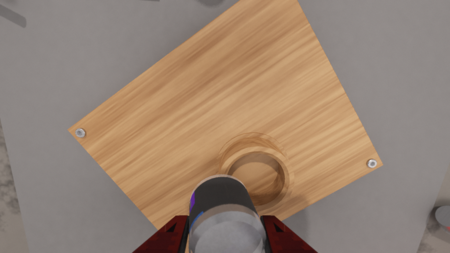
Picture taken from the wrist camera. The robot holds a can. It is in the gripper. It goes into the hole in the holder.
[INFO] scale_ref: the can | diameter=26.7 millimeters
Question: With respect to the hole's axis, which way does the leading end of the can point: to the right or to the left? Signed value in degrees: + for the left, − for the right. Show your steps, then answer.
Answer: Leading end at (218, 198)
20 mm back along its center line: (225, 230)
If it were straight, that would be at (217, 230)
The difference has a component of 8.0 px to the right
At about 2.7 px/mm, that's 8.0 / 2.7 = 3.0 mm
Its rear end leans asin(3.0 / 20) = 9° that way, so its leading end points to the left
So: 9
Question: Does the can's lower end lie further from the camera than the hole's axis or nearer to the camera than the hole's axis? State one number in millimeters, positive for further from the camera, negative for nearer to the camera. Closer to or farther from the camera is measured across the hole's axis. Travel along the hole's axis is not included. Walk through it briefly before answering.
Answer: Leading end at (218, 198), hole at (256, 182)
Gap along the axis ≈ 4.8 mm
Pushed straight in, it lands at (219, 192)
Its miss has a component of 6.0 px further from the camera
Scale that way ≈ 1.85 px/mm
Offset = 6.0 / 1.85 = 3.2 mm
So: 3.2
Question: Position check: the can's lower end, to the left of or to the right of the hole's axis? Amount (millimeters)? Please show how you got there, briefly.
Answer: Leading end at (218, 198), hole at (256, 182)
Gap along the axis ≈ 4.8 mm
Pushed straight in, it lands at (219, 192)
Its miss has a component of 37.8 px to the left
Scale that way ≈ 2.07 px/mm
Offset = 37.8 / 2.07 = 18.3 mm
So: left, 18.3 mm
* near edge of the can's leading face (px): (216, 176)
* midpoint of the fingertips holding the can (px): (225, 219)
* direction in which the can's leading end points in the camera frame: [-0.15, -0.26, 0.95]
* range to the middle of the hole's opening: 10.2 cm
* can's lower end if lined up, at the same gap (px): (257, 187)
